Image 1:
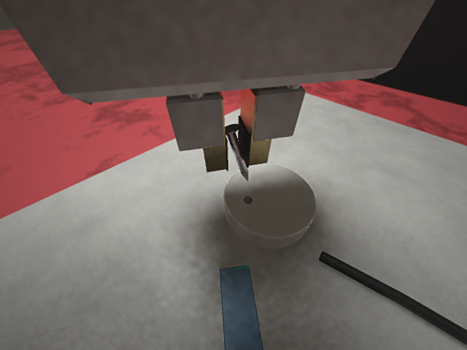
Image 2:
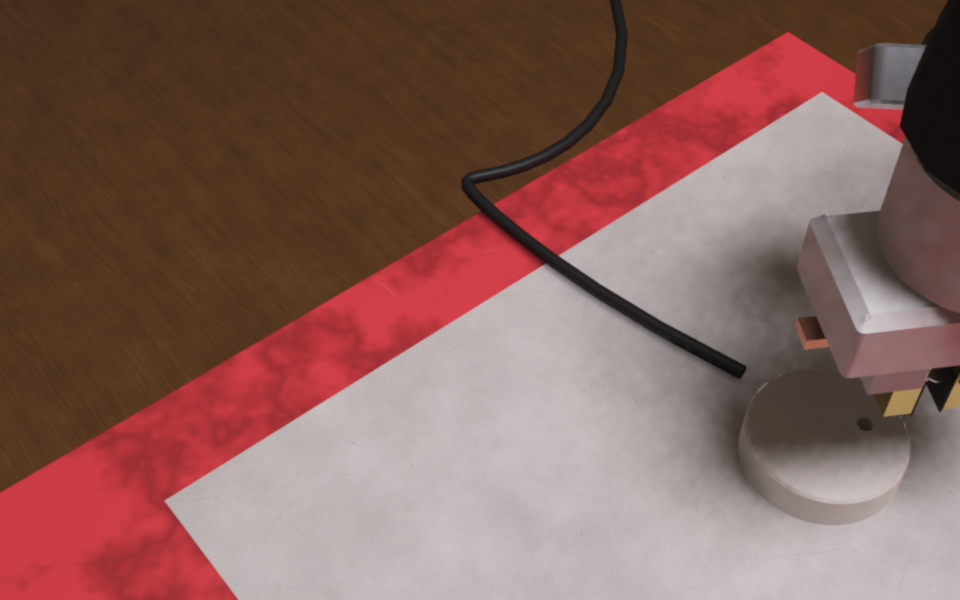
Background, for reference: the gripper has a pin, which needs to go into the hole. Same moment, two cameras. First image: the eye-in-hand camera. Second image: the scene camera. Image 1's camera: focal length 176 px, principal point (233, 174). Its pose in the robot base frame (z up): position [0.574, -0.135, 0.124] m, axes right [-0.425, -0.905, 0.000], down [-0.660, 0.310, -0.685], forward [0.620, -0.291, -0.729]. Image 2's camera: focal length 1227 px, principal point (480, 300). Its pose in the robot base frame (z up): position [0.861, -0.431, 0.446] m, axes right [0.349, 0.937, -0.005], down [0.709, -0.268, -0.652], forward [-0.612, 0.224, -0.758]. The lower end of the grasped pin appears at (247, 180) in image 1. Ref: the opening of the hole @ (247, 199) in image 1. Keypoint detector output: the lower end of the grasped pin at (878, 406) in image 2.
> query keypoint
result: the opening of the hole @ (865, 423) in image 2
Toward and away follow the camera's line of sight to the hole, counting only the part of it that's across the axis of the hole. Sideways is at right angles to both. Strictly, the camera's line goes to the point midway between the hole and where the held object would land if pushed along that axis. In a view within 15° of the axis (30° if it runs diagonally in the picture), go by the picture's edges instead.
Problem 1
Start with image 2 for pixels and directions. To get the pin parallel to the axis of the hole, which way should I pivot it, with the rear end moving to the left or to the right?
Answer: left

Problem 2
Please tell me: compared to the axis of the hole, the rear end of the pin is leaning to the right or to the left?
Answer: right

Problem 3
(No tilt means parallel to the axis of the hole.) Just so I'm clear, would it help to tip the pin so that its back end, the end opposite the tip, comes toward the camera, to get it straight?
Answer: No

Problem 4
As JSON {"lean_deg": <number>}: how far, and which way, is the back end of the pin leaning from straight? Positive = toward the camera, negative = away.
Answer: {"lean_deg": 1.8}

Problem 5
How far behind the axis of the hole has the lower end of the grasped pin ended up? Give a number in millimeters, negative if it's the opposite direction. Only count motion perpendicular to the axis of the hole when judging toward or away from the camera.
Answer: -2.6
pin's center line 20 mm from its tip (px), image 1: (239, 156)
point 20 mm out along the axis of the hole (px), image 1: (249, 181)
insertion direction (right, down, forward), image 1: [0.00, 0.68, 0.73]
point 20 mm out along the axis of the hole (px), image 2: (876, 395)
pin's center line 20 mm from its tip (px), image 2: (906, 387)
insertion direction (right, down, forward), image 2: [0.01, 0.65, 0.76]
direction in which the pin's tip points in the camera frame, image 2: [-0.29, 0.46, 0.84]
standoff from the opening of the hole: 17.0 mm
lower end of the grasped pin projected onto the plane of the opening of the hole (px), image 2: (868, 430)
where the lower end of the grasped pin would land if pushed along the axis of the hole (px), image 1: (246, 195)

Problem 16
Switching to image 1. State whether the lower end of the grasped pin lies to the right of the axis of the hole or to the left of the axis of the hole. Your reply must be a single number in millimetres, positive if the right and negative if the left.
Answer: -1.4
